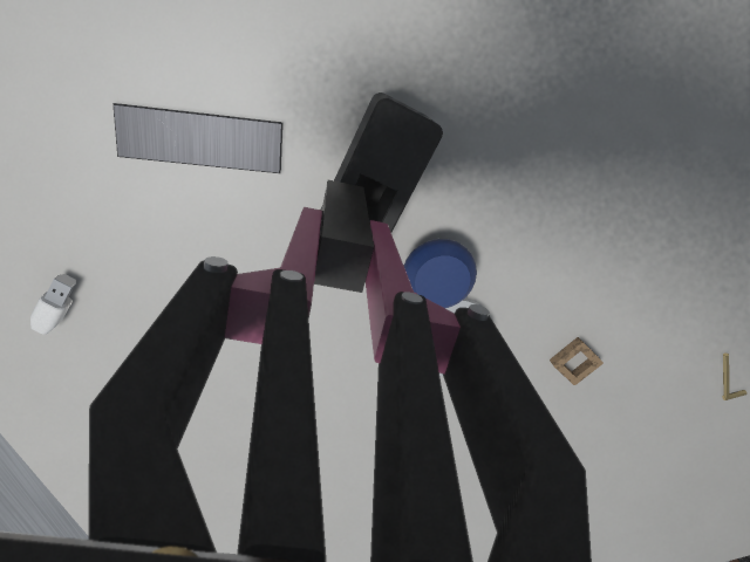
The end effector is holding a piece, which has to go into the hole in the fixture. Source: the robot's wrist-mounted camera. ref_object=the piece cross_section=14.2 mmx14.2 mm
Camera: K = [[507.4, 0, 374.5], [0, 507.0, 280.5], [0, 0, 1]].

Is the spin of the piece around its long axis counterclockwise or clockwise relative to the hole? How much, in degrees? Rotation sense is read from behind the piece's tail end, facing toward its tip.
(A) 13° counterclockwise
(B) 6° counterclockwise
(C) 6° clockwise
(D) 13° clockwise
A
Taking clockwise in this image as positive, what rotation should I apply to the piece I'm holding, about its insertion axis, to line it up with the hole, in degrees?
+13°
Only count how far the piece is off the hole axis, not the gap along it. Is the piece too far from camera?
No
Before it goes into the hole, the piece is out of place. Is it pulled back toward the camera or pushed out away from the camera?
Pulled back
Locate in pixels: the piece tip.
(342, 200)
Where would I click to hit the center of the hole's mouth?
(370, 200)
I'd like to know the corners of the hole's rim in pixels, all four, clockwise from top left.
(360, 174), (397, 191), (379, 226), (343, 210)
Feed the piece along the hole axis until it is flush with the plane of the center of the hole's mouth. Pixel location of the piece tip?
(341, 198)
